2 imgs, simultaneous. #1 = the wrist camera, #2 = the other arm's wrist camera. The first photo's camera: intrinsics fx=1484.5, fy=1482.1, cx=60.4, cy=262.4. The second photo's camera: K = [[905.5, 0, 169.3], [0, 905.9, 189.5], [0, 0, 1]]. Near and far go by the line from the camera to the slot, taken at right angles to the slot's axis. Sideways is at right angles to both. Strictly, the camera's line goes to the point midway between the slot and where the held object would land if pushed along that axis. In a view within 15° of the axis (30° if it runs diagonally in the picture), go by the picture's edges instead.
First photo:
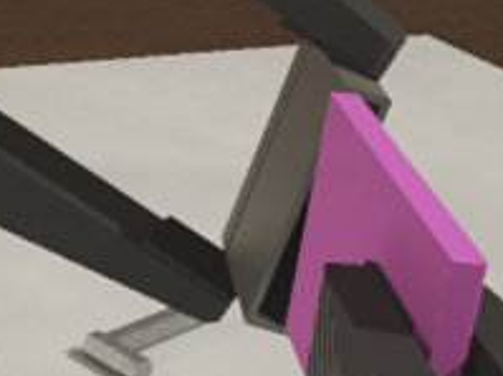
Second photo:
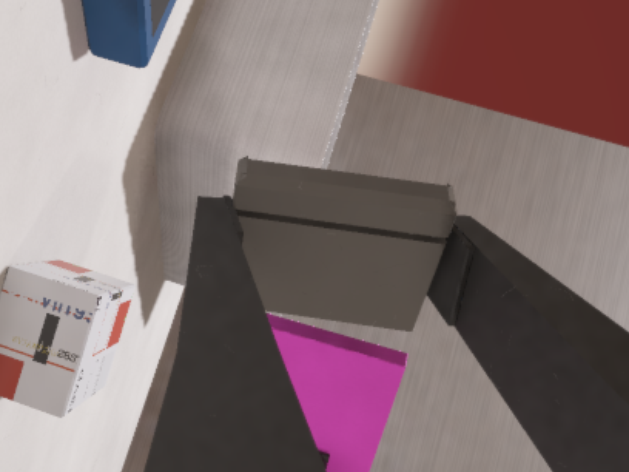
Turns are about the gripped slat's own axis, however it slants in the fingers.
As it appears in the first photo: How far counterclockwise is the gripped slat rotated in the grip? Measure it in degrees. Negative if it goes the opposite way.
-1

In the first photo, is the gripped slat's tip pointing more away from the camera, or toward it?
Away

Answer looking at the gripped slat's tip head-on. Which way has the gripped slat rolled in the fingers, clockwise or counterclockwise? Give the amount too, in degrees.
Counterclockwise, 1°

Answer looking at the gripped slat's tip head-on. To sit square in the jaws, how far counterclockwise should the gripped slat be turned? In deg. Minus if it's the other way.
-1
